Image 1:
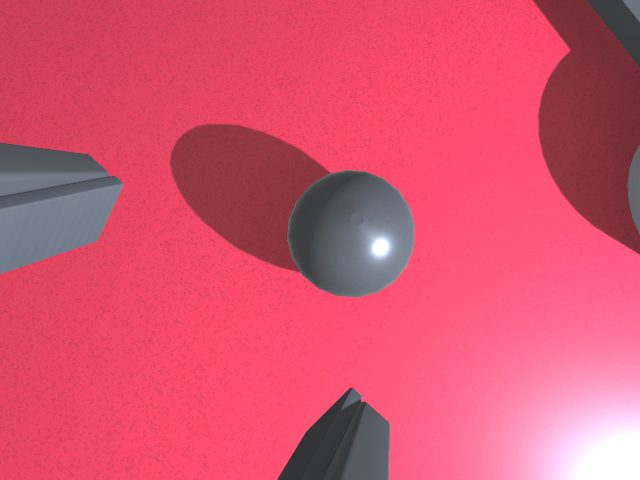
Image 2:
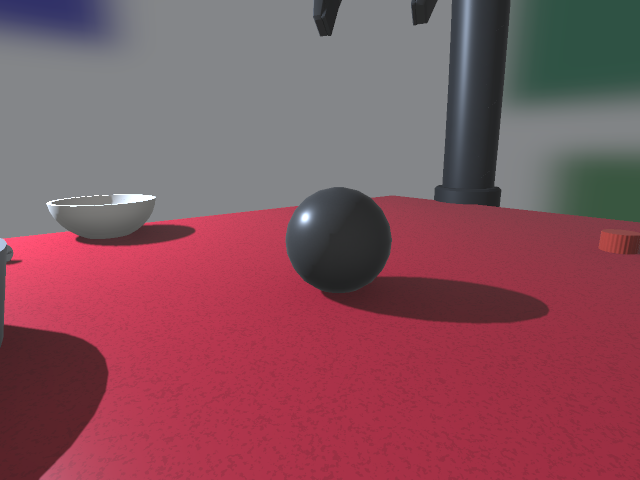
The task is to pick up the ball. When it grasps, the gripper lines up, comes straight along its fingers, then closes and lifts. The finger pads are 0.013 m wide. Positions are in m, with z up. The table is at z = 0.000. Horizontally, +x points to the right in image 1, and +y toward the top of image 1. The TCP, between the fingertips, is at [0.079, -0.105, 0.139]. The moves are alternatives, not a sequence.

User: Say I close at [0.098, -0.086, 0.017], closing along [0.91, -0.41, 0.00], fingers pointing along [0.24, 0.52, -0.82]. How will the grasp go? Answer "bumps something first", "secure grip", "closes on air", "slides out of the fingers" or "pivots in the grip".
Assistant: bumps something first

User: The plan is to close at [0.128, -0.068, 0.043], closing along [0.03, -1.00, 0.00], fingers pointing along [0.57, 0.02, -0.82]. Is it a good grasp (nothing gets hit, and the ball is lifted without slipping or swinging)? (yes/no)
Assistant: no

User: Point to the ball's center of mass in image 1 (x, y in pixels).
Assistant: [350, 234]

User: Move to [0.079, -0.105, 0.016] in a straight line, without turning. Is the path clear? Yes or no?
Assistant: Yes
